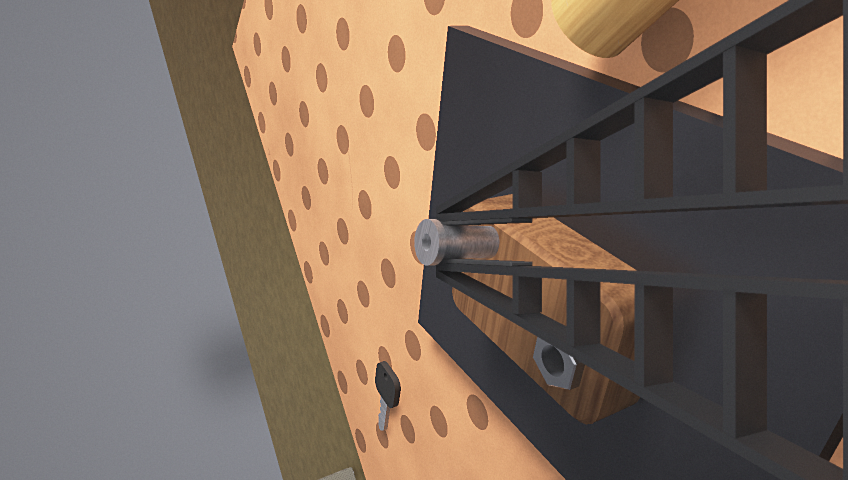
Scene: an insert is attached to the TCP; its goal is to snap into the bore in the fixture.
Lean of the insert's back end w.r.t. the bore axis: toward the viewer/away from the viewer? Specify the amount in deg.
5° toward
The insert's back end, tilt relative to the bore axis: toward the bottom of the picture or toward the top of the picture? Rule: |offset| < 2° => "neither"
Up
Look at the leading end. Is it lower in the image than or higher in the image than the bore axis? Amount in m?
0.033 m higher
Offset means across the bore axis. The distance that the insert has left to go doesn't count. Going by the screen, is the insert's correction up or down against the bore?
The correction is down on the screen.
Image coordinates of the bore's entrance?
[552, 360]
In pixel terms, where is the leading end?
[489, 242]
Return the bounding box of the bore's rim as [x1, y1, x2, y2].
[541, 344, 564, 376]
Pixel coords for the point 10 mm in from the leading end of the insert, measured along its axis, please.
[455, 242]
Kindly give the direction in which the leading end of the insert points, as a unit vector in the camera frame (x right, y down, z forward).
[0.86, 0.00, 0.52]
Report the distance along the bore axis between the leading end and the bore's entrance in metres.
0.012 m
